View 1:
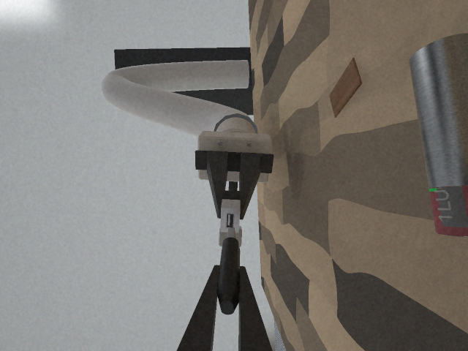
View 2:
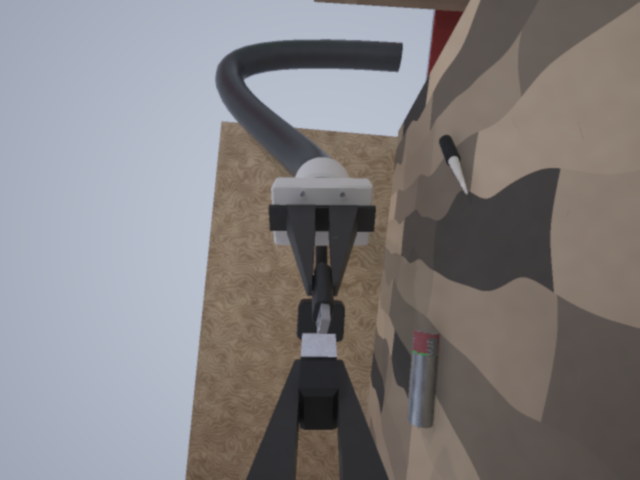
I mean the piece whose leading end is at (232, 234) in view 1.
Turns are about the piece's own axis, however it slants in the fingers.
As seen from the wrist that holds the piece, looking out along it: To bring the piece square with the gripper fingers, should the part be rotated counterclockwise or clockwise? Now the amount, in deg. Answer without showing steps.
clockwise, 11°

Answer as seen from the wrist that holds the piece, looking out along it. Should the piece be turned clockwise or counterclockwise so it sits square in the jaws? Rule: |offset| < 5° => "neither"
clockwise

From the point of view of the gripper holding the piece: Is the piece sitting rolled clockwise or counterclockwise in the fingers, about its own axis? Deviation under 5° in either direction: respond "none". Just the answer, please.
counterclockwise

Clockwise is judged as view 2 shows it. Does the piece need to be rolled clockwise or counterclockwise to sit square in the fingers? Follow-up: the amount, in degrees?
counterclockwise, 11°
